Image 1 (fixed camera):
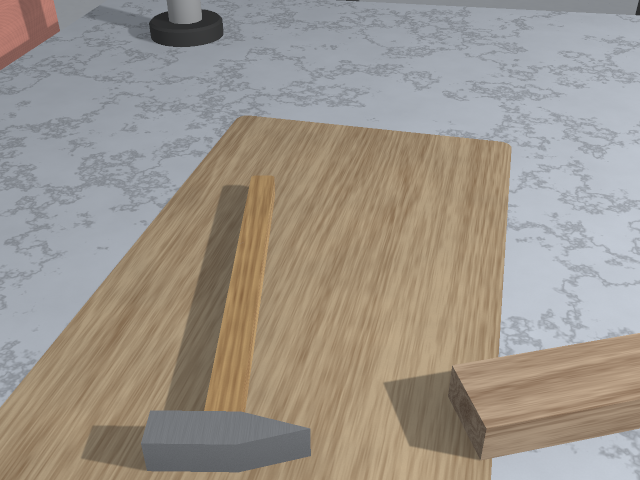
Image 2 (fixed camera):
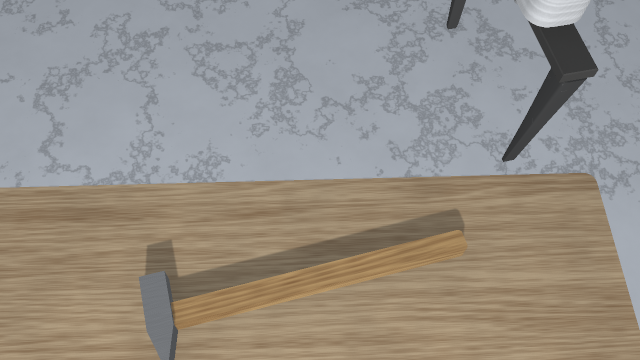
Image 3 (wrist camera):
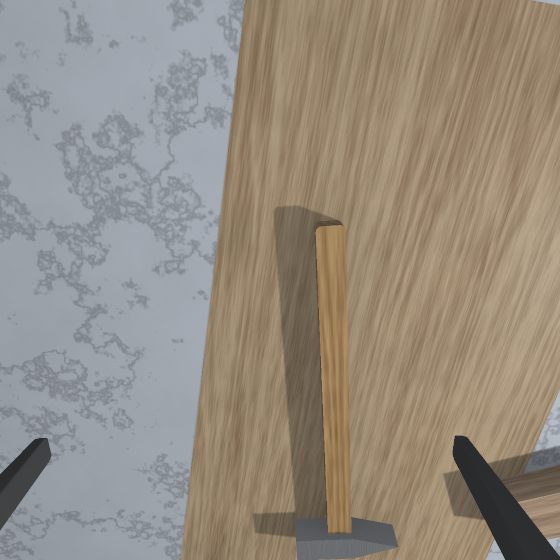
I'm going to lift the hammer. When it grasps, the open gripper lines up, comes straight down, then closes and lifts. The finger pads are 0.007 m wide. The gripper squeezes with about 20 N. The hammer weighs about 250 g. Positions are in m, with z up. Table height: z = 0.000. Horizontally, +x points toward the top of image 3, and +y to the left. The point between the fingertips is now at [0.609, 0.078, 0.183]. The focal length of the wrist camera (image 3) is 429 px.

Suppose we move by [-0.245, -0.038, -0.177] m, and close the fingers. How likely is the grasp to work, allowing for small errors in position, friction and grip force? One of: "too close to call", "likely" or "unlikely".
unlikely

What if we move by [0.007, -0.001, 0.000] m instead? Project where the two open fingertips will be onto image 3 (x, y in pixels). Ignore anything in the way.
[49, 423] and [462, 421]

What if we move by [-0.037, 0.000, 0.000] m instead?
[72, 554] and [435, 553]

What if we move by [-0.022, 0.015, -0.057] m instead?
[96, 392] and [354, 390]
